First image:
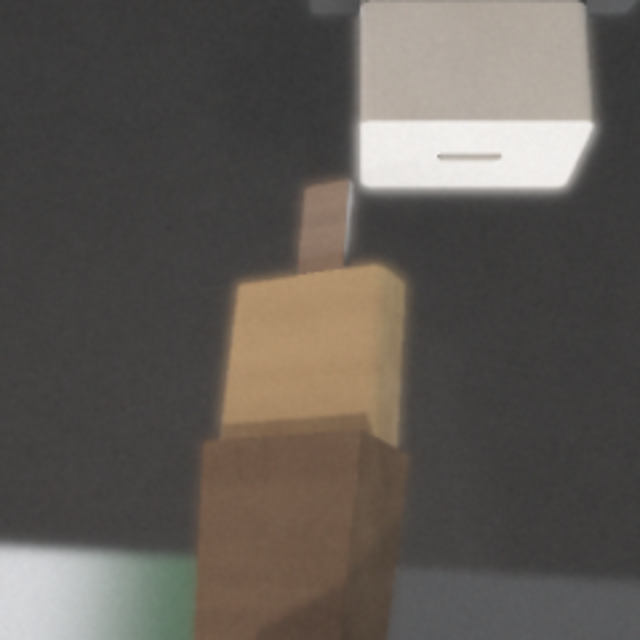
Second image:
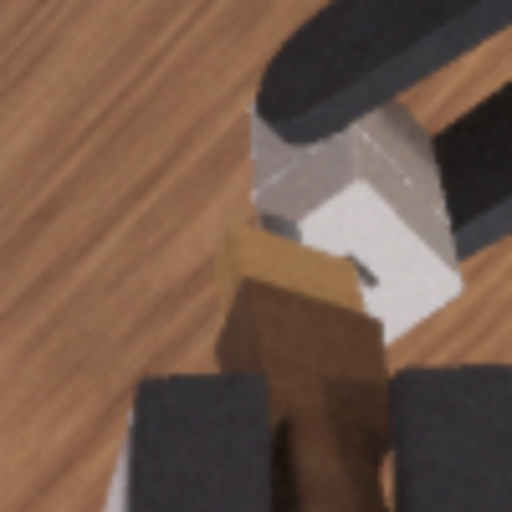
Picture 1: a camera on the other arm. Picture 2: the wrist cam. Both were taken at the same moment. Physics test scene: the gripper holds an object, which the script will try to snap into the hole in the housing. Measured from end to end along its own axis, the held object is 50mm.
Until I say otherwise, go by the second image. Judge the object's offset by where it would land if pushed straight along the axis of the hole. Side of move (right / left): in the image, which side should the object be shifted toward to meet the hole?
Right
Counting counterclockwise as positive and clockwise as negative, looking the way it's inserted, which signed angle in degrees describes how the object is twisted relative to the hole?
28.1°
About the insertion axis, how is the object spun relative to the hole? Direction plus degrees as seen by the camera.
CCW 28.1°
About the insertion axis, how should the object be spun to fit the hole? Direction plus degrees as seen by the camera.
CW 28.1°
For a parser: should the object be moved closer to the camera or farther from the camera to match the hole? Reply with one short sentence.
It should be moved farther from the camera.
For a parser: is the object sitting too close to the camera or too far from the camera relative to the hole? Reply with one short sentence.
It is too close to the camera.
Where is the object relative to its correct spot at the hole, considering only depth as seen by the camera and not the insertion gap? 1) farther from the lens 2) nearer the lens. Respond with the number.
2
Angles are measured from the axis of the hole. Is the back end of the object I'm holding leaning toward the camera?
Yes.
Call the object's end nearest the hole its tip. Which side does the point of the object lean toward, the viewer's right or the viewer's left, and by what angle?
The viewer's left, 2.9°
